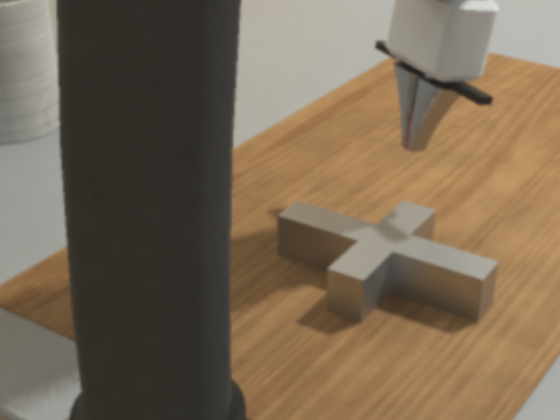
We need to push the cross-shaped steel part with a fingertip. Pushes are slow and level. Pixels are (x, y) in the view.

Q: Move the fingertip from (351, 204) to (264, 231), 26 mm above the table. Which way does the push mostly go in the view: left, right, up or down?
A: left

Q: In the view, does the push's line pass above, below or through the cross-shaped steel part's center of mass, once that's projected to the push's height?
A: Above it

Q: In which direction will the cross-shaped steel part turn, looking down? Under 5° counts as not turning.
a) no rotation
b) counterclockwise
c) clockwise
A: b
